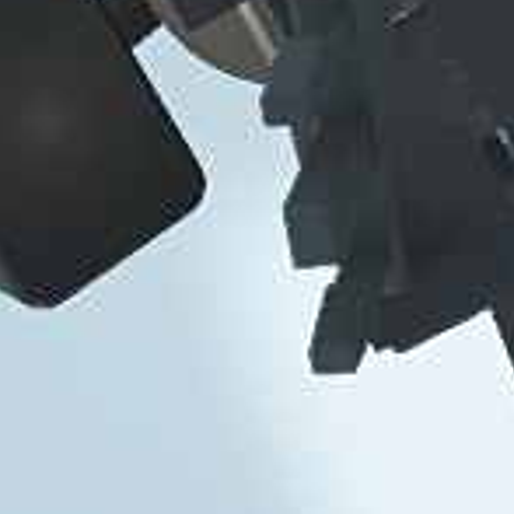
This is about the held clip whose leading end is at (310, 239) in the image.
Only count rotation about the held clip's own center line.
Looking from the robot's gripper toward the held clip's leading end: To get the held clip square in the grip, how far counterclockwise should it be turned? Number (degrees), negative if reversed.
-19

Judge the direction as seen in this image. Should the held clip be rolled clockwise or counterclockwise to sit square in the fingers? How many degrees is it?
Counterclockwise, 19°

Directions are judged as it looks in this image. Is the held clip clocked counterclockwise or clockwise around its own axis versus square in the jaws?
Clockwise
